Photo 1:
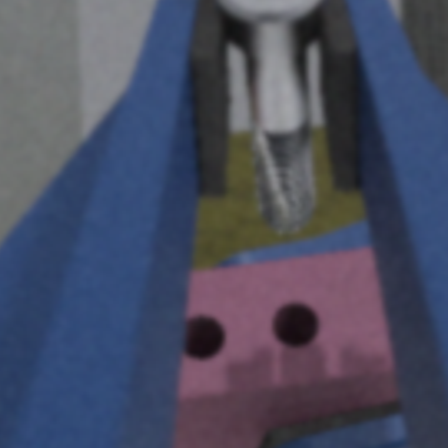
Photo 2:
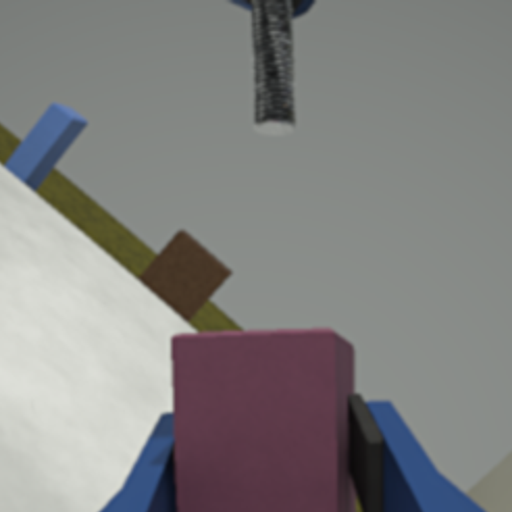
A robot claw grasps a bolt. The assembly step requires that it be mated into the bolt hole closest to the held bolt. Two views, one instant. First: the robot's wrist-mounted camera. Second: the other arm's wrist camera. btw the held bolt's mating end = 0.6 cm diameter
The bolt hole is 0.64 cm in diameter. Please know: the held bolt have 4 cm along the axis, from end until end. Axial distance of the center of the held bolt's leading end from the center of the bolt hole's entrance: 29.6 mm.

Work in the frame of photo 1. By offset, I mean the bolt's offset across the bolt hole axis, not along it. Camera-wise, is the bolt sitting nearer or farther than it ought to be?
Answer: farther
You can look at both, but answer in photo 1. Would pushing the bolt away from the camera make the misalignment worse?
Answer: Yes
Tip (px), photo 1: (286, 209)
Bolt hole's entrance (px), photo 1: (295, 324)
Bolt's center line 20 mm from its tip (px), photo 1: (279, 108)
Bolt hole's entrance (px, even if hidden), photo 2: (270, 337)
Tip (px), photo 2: (275, 129)
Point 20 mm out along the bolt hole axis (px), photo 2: (266, 193)
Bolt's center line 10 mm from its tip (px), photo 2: (273, 66)
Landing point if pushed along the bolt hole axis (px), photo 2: (282, 336)
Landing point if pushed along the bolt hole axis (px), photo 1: (289, 314)
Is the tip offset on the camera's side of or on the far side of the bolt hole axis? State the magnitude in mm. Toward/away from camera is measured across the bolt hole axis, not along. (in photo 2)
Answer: Far side, 0.3 mm
